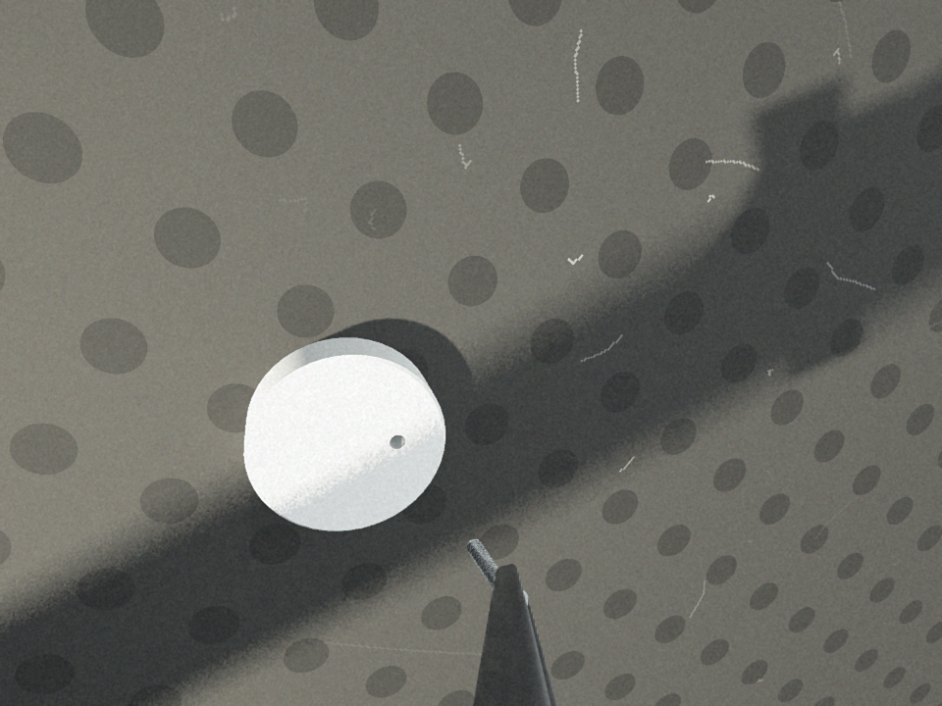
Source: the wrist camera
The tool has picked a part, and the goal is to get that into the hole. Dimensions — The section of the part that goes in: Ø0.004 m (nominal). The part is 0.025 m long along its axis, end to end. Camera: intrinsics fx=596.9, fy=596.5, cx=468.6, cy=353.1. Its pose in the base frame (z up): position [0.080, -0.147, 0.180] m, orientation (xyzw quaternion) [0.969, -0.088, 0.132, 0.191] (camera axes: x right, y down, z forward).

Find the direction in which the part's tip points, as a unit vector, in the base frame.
[-0.08, -0.09, -0.99]

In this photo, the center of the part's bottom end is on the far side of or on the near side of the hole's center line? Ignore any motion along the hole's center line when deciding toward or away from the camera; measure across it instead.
Far side

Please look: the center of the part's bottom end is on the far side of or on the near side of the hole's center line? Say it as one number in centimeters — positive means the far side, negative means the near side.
+1.1

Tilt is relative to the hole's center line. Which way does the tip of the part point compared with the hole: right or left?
Left

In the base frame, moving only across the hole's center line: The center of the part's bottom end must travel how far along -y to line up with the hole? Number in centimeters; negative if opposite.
-1.0

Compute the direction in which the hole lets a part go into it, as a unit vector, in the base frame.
[0.00, 0.00, -1.00]

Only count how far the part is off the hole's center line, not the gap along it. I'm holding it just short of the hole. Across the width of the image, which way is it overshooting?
To the right.

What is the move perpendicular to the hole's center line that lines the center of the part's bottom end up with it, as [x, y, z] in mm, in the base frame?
[-10.2, 9.6, 0.0]

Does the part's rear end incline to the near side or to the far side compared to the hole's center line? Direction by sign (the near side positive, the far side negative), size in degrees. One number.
+4
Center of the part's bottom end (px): (473, 545)
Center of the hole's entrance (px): (397, 442)
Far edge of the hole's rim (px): (400, 448)
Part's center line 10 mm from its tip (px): (488, 567)
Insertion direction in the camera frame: [-0.29, -0.35, 0.89]
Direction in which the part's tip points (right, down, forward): [-0.35, -0.24, 0.90]
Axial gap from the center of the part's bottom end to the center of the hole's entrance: 4.4 cm
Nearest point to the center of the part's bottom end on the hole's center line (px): (429, 527)
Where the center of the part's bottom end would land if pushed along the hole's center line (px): (433, 459)
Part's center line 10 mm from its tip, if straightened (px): (485, 571)
